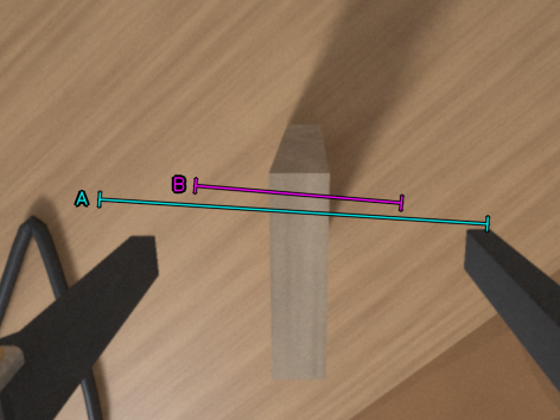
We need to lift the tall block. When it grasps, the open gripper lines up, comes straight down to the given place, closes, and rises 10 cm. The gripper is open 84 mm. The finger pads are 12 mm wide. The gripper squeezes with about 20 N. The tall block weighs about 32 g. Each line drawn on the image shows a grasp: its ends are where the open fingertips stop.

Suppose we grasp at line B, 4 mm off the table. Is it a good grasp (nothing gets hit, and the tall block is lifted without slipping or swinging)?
Yes.
